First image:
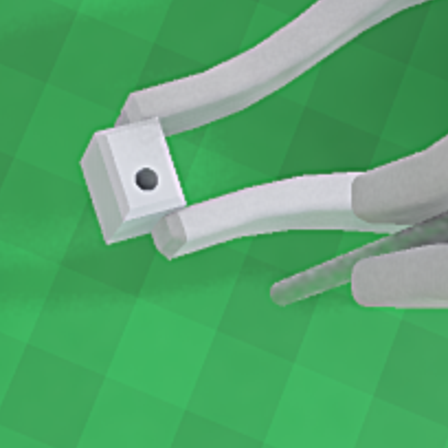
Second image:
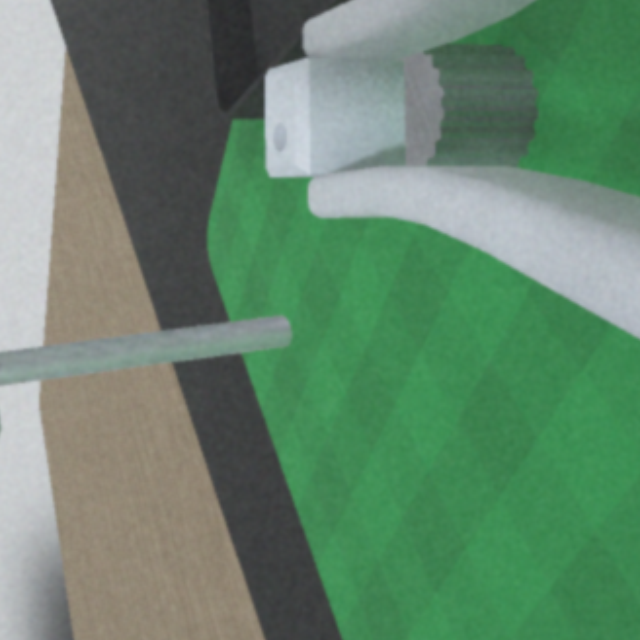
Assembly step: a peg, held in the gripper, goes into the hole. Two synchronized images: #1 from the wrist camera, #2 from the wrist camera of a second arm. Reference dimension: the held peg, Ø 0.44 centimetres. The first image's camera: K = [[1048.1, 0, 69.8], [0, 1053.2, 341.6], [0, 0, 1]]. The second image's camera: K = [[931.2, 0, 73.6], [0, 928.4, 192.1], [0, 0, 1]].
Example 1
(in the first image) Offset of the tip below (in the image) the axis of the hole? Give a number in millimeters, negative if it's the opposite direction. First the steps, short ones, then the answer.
Tip at (281, 293), hole at (146, 179)
Gap along the axis ≈ 8.1 mm
Pushed straight in, it lands at (266, 302)
Its miss has a component of 118.0 px down in the image
Scale that way ≈ 5.06 px/mm
Offset = 118.0 / 5.06 = 23.3 mm
=> 23.3
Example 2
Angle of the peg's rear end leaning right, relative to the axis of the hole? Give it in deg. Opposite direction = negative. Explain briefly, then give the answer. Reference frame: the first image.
Tip at (281, 293)
50 mm back along its center line: (423, 238)
If it were straight, that would be at (409, 216)
The difference has a component of 13.3 px right
At about 6.76 px/mm, that's 13.3 / 6.76 = 2.0 mm
Its rear end leans asin(2.0 / 50) = 2° that way, so its tip points left
=> 2
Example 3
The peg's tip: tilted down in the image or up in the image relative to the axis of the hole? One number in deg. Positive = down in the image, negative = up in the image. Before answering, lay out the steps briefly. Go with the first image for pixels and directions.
Tip at (281, 293)
50 mm back along its center line: (423, 238)
If it were straight, that would be at (409, 216)
The difference has a component of 21.5 px down in the image
At about 7.02 px/mm, that's 21.5 / 7.02 = 3.1 mm
Its rear end leans asin(3.1 / 50) = 4° that way, so its tip points up in the image
=> -4
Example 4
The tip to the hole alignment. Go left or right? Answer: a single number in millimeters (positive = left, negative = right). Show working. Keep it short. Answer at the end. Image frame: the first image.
Tip at (281, 293), hole at (146, 179)
Gap along the axis ≈ 8.1 mm
Pushed straight in, it lands at (266, 302)
Its miss has a component of 117.4 px right
Scale that way ≈ 5.02 px/mm
Offset = 117.4 / 5.02 = 23.4 mm
=> 23.4
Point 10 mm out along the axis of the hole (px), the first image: (159, 162)
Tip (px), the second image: (283, 330)
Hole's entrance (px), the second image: (280, 136)
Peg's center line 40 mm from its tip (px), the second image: (13, 367)
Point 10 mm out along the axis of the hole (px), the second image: (223, 136)
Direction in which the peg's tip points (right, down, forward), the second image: [0.95, -0.08, 0.29]
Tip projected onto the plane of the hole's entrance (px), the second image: (333, 328)
